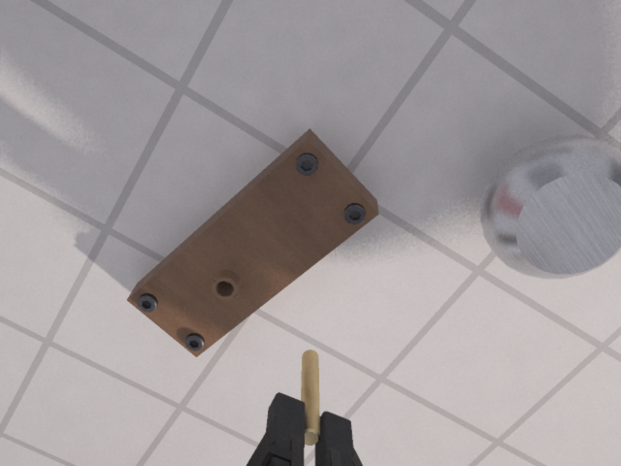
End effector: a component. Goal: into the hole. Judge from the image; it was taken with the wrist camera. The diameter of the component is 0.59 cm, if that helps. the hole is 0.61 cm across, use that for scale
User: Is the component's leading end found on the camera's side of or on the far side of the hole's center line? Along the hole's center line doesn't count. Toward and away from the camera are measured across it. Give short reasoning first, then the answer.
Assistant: Leading end at (310, 355), hole at (224, 289)
Gap along the axis ≈ 0.4 mm
Pushed straight in, it lands at (310, 355)
Its miss has a component of 49.7 px away from the camera
Scale that way ≈ 2.39 px/mm
Offset = 49.7 / 2.39 = 20.8 mm
Answer: far side

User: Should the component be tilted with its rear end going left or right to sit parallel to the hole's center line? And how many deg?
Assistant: left, 1 deg

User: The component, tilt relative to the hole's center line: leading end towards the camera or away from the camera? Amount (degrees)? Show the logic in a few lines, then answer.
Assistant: Leading end at (310, 355)
30 mm back along its center line: (310, 412)
If it were straight, that would be at (305, 419)
The difference has a component of 7.6 px towards the camera
At about 2.51 px/mm, that's 7.6 / 2.51 = 3.0 mm
Its rear end leans asin(3.0 / 30) = 6° that way, so its leading end points away from the camera
Answer: away, 6 deg

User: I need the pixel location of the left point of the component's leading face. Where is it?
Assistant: (303, 354)

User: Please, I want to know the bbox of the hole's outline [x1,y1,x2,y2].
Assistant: [215, 281, 233, 296]

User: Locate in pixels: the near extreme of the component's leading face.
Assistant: (311, 350)

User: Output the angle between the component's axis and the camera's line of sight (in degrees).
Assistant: 33 deg

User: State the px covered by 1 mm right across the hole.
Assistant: 3.0

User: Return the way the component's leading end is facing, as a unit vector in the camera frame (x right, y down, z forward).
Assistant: [0.00, -0.34, 0.94]
